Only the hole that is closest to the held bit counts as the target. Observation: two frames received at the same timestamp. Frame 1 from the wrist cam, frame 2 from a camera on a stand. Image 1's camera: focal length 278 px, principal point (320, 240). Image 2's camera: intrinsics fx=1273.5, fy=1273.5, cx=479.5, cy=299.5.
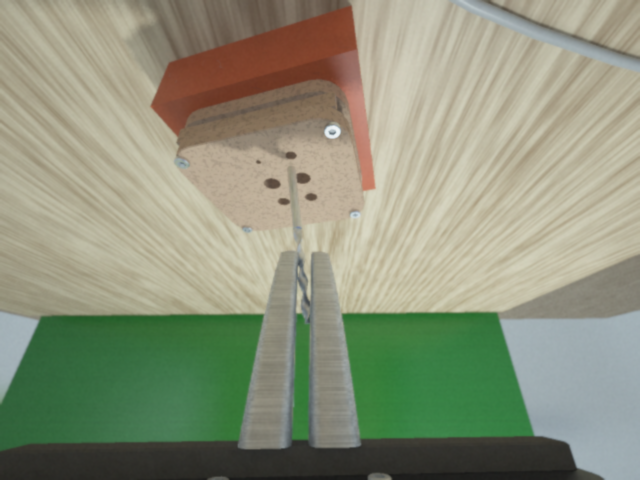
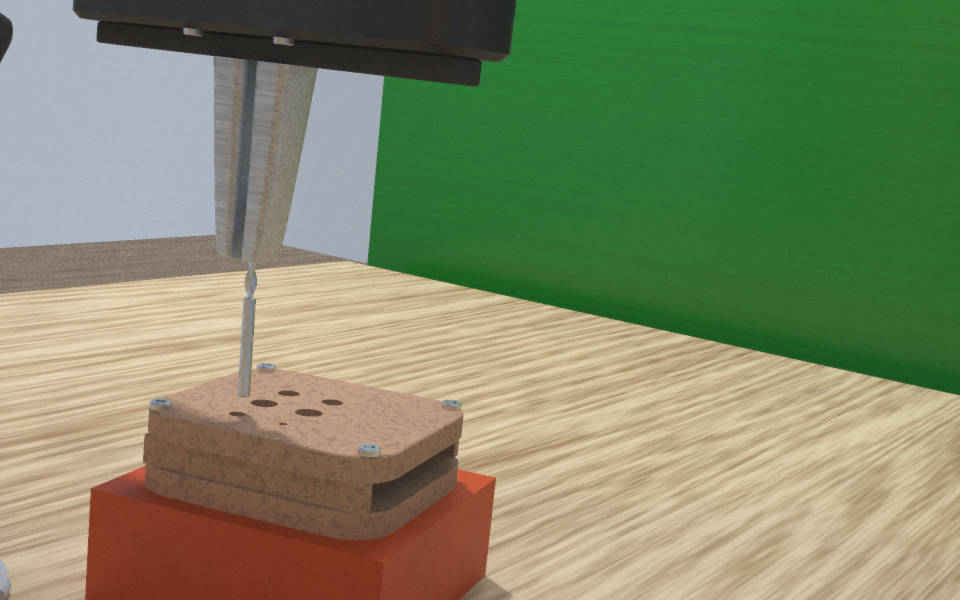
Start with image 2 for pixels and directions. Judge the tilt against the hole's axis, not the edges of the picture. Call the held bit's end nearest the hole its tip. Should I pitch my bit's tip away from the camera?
Yes.

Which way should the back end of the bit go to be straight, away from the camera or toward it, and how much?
Toward the camera, 9 degrees.

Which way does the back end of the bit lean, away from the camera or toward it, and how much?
Away from the camera, 9 degrees.

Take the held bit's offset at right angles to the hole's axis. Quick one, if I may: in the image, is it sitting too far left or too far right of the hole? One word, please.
right

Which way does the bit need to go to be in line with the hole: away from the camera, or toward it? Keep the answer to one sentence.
It needs to go toward the camera.
